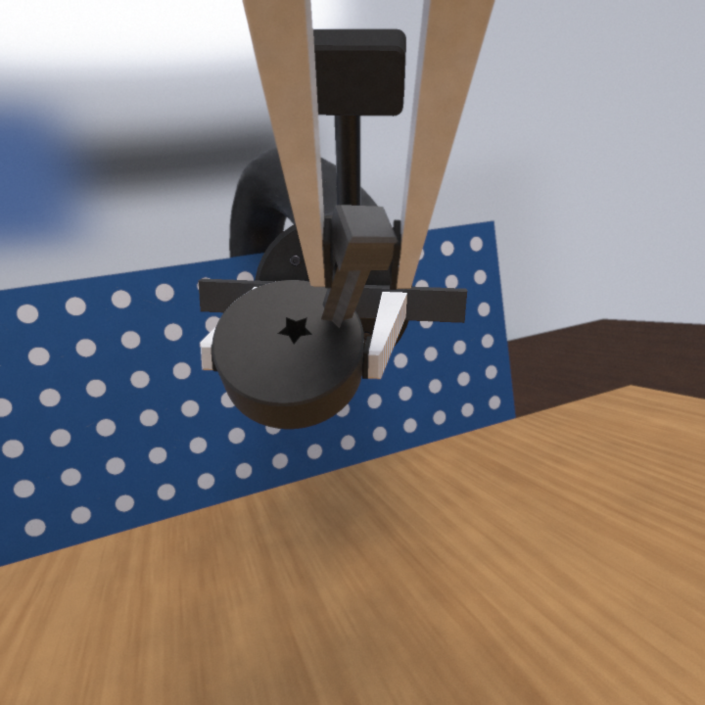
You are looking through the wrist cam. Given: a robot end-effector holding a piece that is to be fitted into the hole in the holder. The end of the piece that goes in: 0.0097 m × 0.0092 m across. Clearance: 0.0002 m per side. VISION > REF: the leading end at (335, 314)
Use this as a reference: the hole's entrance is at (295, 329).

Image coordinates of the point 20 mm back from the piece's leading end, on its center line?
(352, 266)

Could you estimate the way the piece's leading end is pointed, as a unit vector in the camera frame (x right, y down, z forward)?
[-0.26, 0.57, 0.78]

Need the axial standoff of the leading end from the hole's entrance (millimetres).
2.8

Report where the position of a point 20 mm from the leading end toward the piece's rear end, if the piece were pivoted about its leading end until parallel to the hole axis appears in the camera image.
(333, 269)

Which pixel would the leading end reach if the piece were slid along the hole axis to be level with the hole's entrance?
(335, 320)

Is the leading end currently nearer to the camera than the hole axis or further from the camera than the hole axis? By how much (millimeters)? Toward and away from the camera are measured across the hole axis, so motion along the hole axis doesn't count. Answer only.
1.9 mm further

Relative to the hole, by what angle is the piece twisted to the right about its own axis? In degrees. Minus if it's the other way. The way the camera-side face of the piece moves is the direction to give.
16.4

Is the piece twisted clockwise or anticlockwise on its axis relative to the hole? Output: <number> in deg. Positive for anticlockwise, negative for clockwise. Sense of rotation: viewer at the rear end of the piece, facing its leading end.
16.4

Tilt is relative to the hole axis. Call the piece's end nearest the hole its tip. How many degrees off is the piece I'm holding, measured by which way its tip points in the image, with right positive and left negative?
-14.7°

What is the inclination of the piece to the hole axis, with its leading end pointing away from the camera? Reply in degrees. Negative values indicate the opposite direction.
-2.9

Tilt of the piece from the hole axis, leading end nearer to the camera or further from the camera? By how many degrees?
2.9 degrees nearer

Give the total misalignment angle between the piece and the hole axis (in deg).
14.9
